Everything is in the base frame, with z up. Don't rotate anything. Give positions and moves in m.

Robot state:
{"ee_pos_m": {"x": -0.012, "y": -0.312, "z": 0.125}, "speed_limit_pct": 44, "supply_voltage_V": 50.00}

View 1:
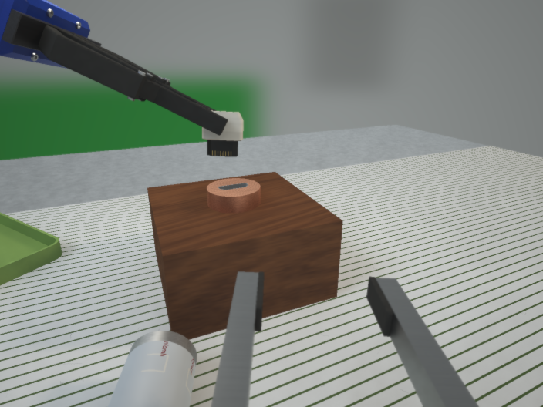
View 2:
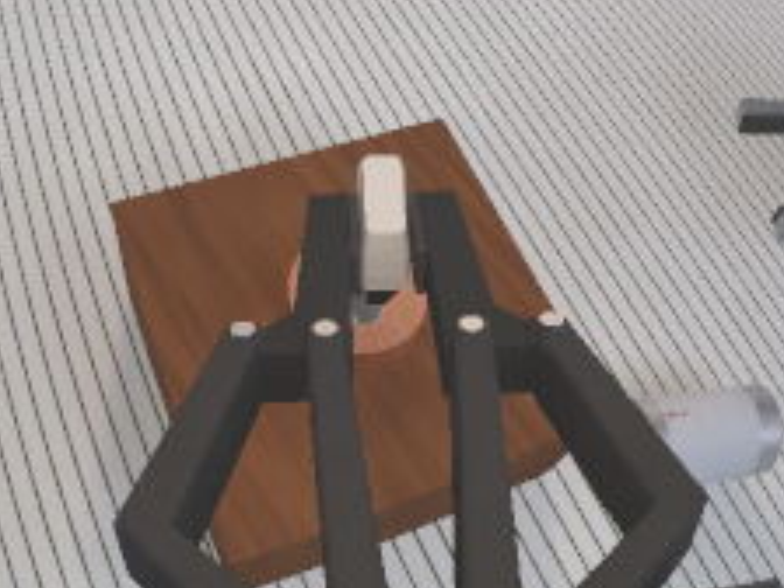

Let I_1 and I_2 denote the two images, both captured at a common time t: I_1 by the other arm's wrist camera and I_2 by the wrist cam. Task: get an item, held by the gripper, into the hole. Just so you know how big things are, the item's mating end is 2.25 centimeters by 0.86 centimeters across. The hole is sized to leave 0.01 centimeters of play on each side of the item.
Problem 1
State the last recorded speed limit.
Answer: 44%

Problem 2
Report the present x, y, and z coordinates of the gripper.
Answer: {"x": -0.012, "y": -0.312, "z": 0.125}

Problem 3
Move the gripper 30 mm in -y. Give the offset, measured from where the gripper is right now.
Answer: {"x": 0.000, "y": -0.030, "z": 0.000}
